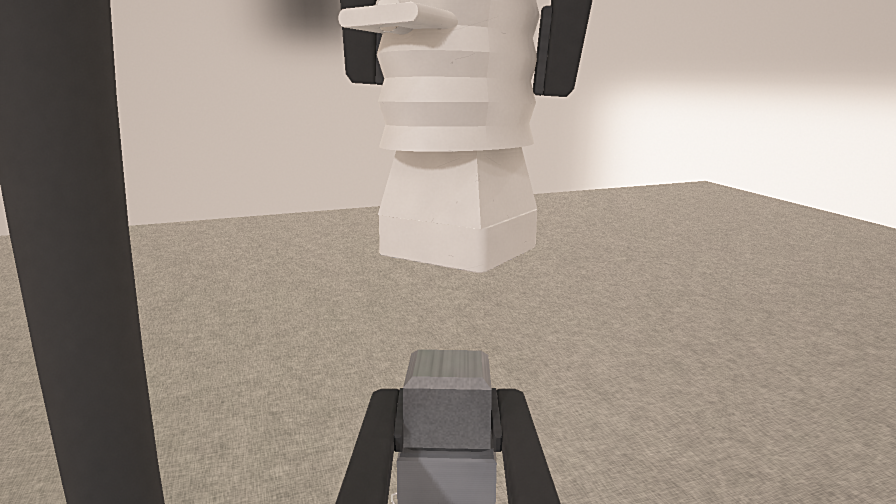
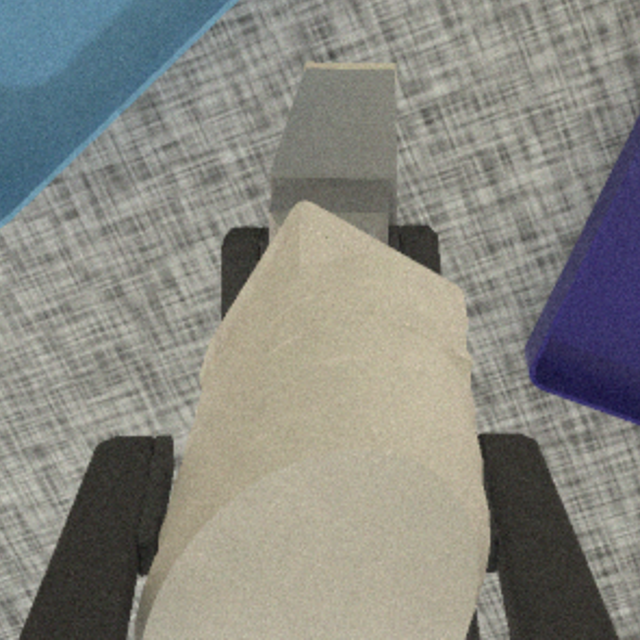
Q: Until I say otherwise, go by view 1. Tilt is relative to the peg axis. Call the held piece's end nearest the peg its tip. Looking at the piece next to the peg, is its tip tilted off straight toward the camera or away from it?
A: Its tip is tilted off away from the camera.

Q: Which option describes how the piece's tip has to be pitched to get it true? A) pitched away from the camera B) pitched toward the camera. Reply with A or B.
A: B

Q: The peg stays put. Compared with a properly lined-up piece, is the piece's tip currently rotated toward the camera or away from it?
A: The tip is rotated 2.2° away from the camera.

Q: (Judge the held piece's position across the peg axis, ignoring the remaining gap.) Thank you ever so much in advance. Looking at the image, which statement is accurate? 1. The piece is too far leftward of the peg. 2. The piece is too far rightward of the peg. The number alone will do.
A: 2

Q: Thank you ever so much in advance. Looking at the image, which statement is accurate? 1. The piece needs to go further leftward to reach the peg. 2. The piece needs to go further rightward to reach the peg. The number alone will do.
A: 1

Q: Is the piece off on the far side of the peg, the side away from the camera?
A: Yes

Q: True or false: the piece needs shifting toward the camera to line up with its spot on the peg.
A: True
